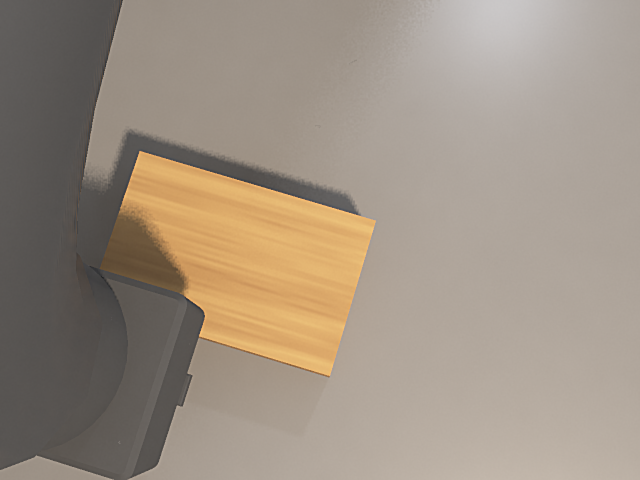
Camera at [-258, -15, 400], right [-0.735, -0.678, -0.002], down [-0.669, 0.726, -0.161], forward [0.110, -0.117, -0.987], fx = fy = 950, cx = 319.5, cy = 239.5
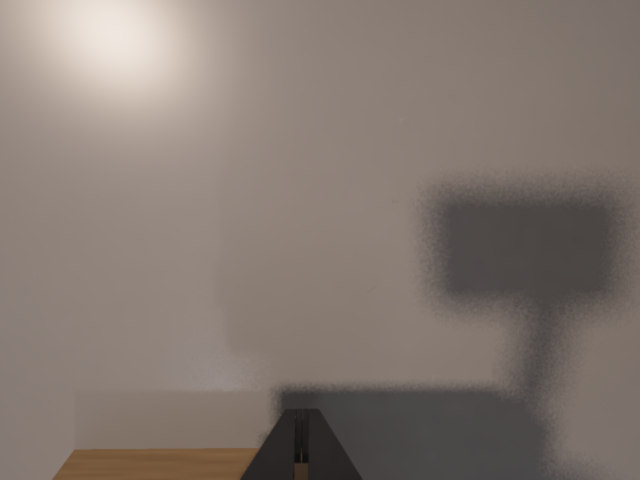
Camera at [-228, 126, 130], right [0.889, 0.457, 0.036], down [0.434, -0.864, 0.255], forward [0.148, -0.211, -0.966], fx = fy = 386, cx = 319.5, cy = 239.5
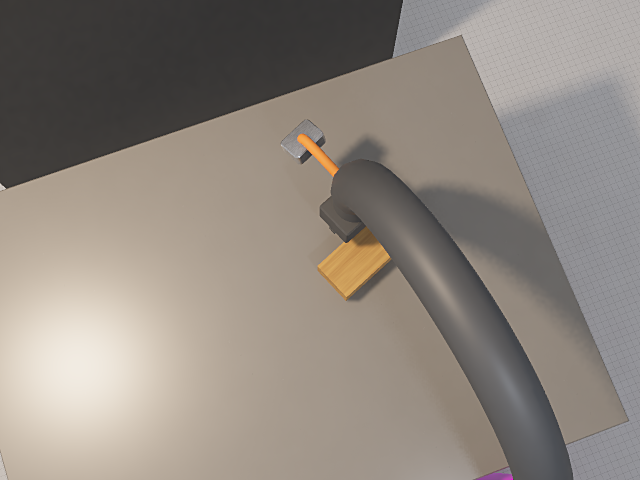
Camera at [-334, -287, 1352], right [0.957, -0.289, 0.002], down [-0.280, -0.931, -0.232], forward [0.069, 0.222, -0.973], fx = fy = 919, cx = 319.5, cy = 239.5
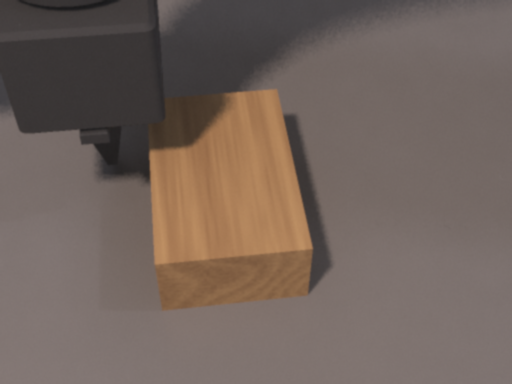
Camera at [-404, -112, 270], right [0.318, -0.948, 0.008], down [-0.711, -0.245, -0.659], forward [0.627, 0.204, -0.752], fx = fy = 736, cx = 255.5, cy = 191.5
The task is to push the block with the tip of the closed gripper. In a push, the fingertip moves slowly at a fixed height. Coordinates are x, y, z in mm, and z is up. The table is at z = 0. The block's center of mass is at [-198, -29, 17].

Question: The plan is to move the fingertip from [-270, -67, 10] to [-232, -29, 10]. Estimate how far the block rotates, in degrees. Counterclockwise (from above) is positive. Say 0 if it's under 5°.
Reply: -11
